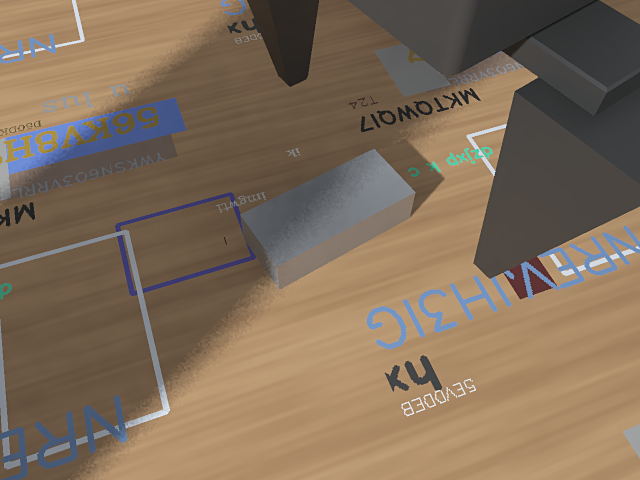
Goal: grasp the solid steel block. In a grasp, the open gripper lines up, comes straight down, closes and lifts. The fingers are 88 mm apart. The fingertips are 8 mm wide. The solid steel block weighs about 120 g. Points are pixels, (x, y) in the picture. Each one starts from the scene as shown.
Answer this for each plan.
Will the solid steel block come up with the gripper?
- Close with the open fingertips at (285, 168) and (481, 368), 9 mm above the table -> Yes
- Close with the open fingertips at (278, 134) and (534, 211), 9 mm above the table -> No
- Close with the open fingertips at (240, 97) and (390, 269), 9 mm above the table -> Yes
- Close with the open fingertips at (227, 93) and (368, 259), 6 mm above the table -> Yes
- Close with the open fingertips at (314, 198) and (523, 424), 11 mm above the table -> No
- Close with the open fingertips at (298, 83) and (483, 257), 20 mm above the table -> No
